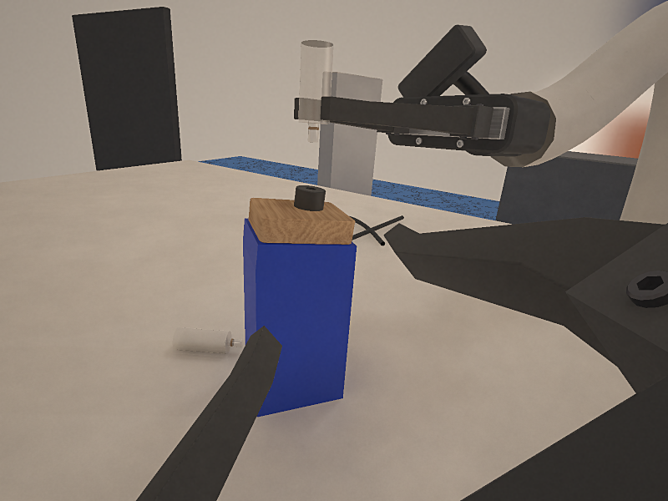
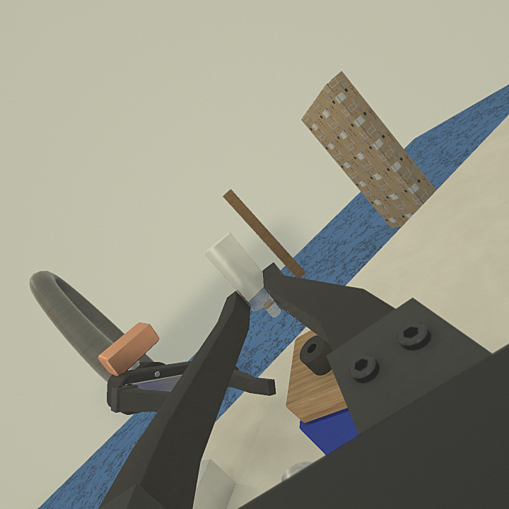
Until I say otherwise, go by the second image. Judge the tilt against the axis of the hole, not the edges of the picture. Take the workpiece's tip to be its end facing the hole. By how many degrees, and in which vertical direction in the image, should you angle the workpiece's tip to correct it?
5.8° up
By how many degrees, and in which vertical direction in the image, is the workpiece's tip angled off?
5.8° down
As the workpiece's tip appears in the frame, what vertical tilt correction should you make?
Tip tilted up
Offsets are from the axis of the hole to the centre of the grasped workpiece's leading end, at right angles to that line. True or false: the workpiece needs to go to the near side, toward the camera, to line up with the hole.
True
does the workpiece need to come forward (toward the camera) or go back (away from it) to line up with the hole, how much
forward, 3.2 mm
